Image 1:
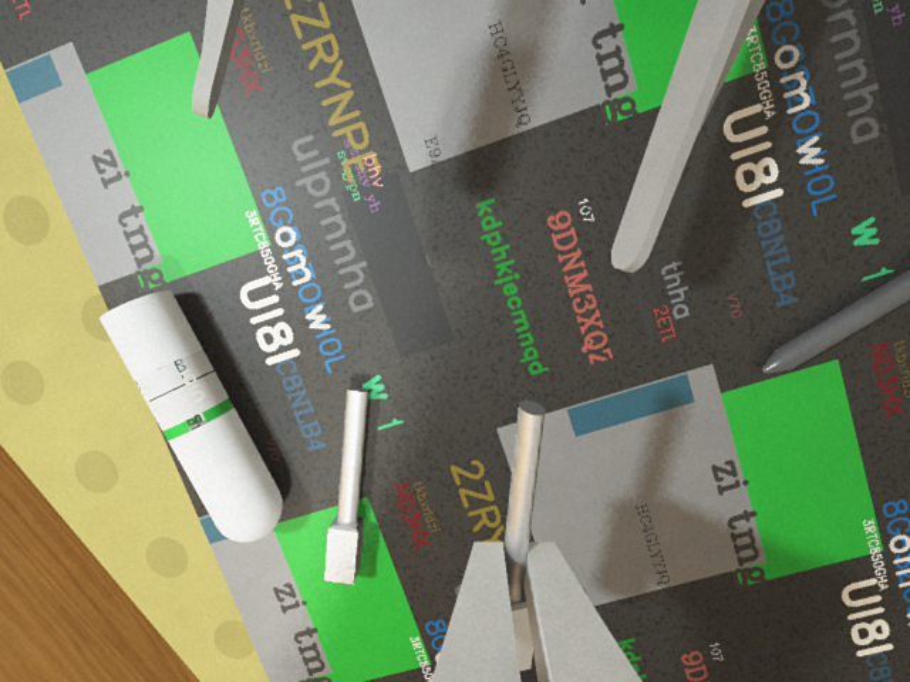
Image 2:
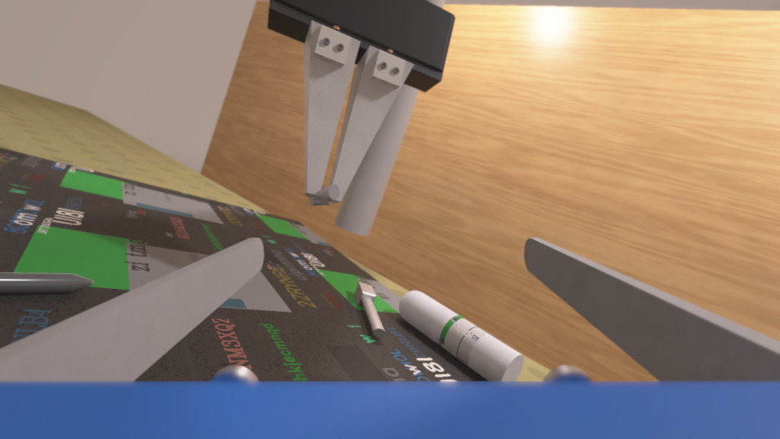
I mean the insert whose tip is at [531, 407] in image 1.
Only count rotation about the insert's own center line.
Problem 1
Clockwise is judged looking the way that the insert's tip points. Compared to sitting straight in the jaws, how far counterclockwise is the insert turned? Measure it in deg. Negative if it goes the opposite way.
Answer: -16.8

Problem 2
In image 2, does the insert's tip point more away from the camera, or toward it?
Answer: Toward
